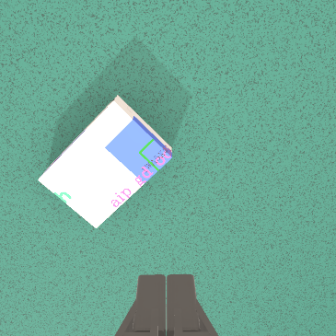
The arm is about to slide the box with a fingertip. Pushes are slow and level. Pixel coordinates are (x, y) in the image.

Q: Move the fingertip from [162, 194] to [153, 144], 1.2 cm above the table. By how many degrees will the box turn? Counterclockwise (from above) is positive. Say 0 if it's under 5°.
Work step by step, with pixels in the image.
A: In the image, it goes mostly up.
The center of mass is at [106, 163].
The push's line passes right of the center of mass.
Pushing up, right of the center of mass, turns it counterclockwise.
Answer: 27
